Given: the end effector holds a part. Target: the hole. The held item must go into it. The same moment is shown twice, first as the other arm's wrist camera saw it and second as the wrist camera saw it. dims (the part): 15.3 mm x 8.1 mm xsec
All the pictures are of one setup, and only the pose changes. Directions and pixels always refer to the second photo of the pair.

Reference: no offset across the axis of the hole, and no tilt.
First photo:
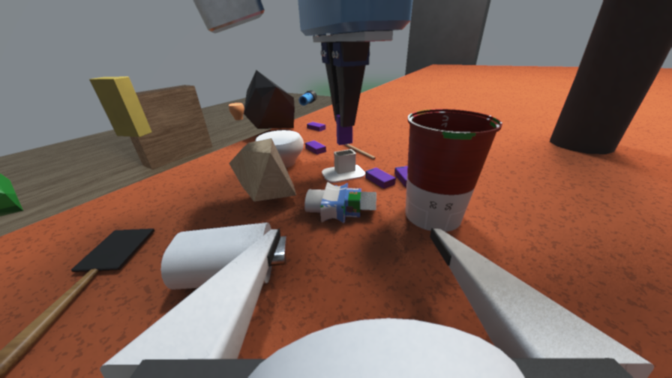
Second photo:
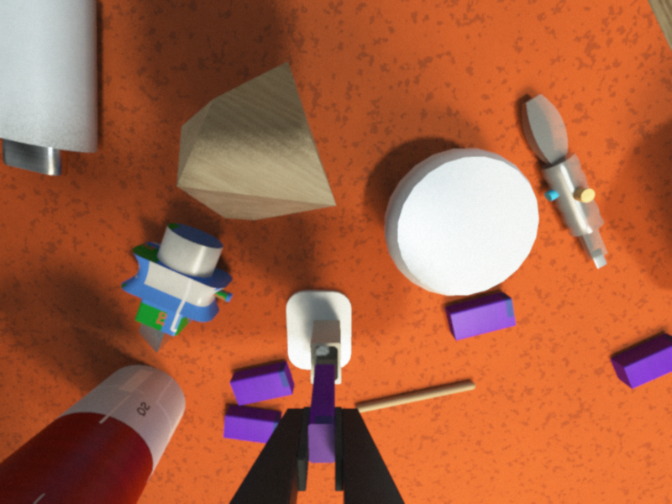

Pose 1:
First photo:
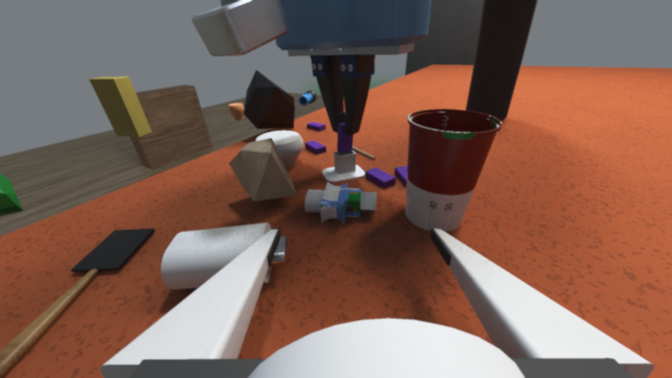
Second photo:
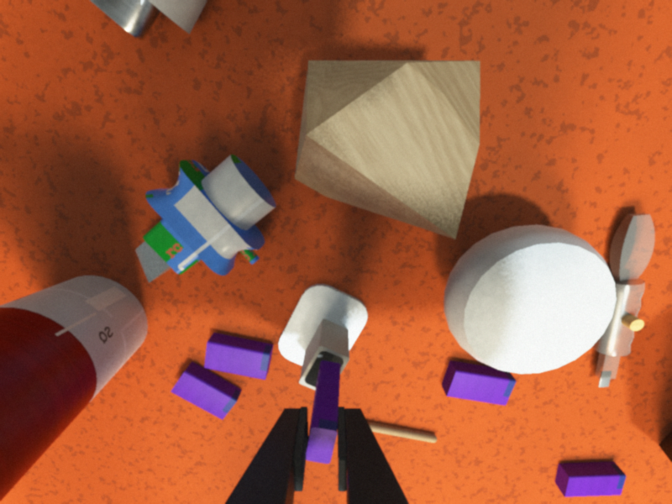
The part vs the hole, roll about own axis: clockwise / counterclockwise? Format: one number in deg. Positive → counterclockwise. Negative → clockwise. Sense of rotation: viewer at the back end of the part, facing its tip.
17

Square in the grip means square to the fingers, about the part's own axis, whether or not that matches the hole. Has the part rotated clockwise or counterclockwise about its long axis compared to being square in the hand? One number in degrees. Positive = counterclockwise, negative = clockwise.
-10

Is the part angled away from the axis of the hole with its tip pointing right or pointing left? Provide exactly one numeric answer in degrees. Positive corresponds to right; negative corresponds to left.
1

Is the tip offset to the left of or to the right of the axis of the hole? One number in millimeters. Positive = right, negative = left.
1.8
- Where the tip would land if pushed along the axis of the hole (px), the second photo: [328, 374]
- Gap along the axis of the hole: 1.3 mm

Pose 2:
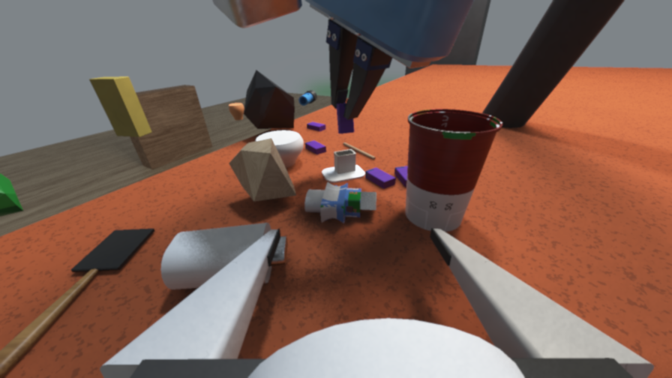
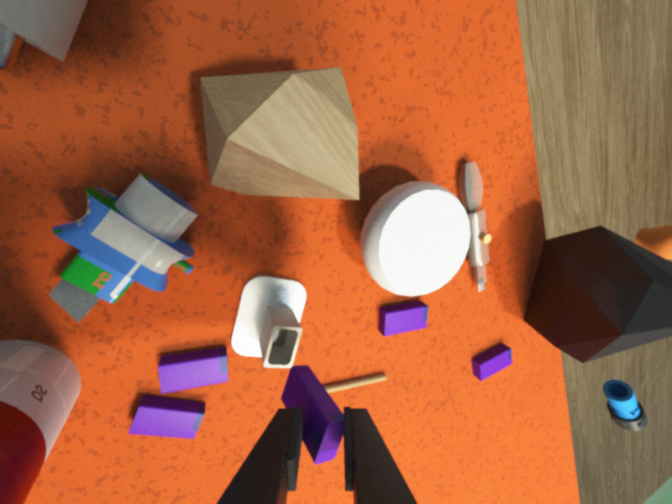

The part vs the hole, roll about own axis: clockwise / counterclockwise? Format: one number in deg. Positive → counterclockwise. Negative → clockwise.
-2

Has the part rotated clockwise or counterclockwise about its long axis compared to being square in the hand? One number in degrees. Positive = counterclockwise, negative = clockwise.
-21

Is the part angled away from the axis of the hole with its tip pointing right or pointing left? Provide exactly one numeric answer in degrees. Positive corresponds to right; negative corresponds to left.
-10

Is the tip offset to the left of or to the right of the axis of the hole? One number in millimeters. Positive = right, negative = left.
0.1
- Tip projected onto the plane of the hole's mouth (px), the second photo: [285, 352]
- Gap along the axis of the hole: 20.8 mm

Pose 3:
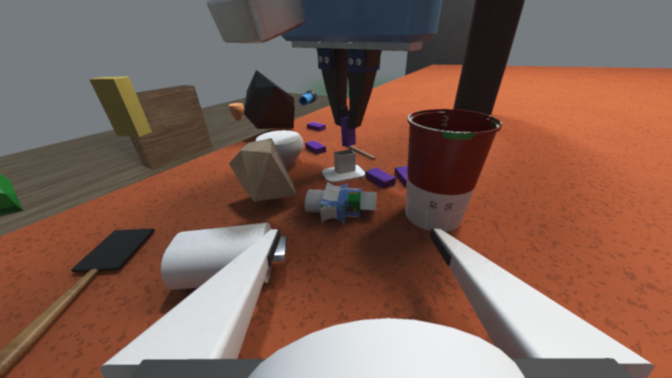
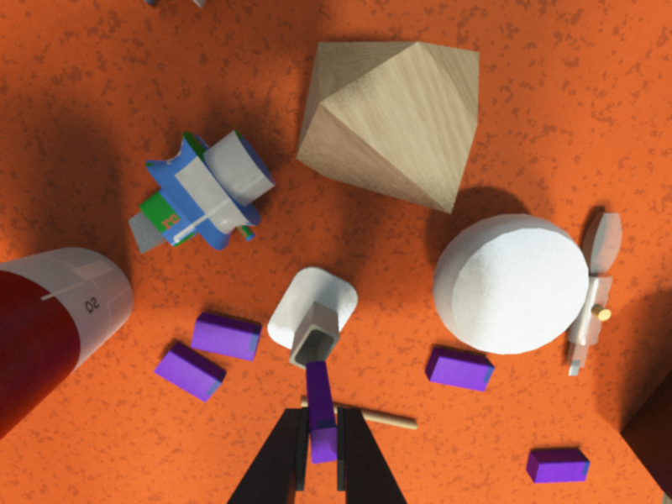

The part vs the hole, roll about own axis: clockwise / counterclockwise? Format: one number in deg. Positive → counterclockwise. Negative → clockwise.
30

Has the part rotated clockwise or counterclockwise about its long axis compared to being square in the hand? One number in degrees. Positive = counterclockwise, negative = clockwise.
-1

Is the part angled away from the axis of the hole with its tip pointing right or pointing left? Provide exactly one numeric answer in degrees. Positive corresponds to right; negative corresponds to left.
-8

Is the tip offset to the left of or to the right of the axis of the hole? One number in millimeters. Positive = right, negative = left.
1.5
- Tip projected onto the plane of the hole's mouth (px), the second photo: [316, 367]
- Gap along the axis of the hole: 5.7 mm
